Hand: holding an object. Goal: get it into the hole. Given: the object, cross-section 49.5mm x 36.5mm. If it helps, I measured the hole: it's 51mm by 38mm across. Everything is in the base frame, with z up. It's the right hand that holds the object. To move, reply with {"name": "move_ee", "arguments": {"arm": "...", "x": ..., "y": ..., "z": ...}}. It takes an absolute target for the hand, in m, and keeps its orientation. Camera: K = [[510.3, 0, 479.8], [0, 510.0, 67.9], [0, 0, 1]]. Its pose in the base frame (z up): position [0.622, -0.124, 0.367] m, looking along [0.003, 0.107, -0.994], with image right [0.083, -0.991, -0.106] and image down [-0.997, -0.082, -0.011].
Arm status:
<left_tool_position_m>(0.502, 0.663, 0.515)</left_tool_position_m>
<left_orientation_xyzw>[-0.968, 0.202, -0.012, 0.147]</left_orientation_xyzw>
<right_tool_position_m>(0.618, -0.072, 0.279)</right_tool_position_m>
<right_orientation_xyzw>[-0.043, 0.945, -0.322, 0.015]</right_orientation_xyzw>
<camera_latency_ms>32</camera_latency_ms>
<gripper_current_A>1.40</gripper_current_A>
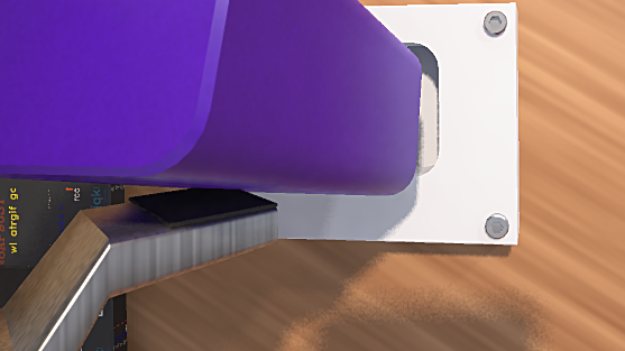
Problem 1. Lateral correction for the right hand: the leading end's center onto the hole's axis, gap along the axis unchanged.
{"name": "move_ee", "arguments": {"arm": "right", "x": 0.619, "y": -0.072, "z": 0.279}}
